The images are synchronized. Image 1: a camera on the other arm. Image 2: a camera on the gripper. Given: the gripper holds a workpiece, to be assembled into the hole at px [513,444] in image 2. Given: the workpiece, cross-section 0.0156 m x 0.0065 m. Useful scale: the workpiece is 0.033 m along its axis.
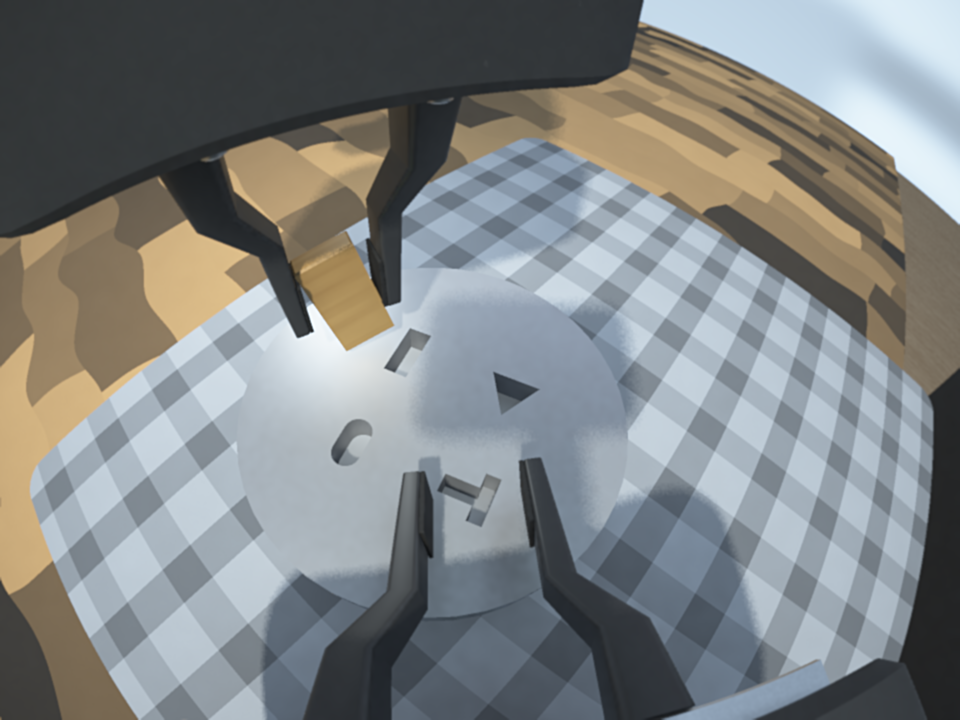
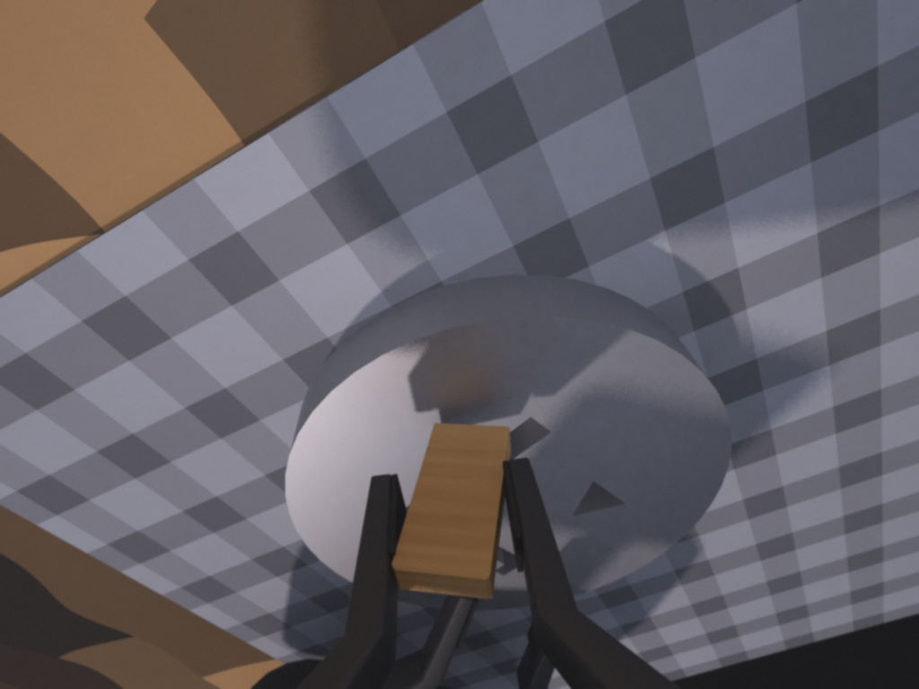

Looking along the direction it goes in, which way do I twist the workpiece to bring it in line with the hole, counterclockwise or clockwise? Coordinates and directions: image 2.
Twist it 40° counterclockwise.
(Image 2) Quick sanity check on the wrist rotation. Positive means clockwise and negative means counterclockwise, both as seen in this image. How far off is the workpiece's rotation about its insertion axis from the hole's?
40°
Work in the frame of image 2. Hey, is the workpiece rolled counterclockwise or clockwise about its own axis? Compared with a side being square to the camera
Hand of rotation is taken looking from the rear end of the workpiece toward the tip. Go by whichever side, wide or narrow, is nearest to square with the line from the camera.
counterclockwise
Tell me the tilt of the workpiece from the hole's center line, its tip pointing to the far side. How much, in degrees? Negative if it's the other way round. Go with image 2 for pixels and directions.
3
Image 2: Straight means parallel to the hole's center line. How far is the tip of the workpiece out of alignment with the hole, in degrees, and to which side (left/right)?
14 degrees, right
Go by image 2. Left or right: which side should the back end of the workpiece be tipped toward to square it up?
Right
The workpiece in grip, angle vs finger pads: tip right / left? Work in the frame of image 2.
right
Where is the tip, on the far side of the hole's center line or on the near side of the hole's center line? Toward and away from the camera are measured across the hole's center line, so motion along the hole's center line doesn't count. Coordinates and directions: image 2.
near side
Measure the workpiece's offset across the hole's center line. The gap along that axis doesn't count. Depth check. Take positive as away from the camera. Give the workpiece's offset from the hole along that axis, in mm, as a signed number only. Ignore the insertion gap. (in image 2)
-9.3
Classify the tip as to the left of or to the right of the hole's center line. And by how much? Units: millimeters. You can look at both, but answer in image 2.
8.3 mm left
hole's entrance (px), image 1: (407, 351)
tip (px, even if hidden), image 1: (367, 332)
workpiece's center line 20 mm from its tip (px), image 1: (340, 287)
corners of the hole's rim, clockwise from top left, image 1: (410, 327), (431, 335), (405, 377), (383, 368)
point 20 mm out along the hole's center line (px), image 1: (404, 304)
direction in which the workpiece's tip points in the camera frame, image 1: [0.15, 0.52, 0.84]
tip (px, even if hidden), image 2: (473, 434)
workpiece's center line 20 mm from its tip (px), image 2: (456, 513)
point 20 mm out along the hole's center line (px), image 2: (530, 520)
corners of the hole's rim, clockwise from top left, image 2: (477, 456), (530, 416), (551, 432), (498, 469)
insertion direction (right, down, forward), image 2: [-0.07, -0.59, 0.81]
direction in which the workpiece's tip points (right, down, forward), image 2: [0.17, -0.57, 0.81]
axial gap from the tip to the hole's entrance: 3.8 mm
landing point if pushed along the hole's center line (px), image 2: (471, 421)
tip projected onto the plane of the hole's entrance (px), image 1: (368, 340)
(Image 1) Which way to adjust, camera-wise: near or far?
Near.
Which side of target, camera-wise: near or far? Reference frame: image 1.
Far.
